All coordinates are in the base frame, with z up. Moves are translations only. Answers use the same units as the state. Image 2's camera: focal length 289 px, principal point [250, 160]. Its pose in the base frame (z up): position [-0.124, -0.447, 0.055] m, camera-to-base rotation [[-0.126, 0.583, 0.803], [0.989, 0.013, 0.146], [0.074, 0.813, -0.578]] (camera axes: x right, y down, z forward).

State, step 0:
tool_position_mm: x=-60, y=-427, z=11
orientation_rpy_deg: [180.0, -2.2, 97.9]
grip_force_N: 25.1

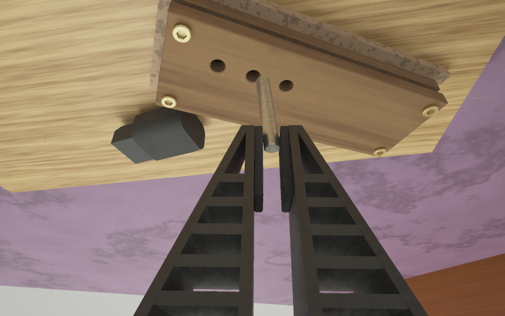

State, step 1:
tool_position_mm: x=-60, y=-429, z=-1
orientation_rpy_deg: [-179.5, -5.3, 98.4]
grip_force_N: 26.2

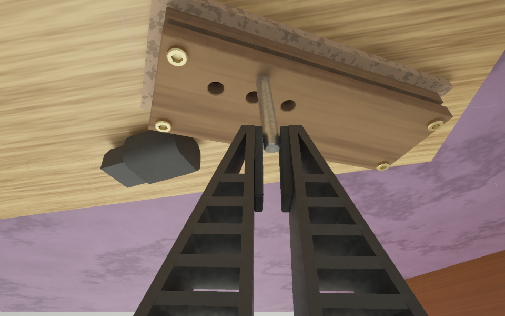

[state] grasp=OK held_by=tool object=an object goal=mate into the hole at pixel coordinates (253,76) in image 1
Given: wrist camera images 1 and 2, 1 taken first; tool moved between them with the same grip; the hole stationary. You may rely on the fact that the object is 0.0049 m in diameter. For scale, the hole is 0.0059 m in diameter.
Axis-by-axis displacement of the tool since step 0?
x=0, y=-2, z=-12
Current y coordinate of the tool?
-429
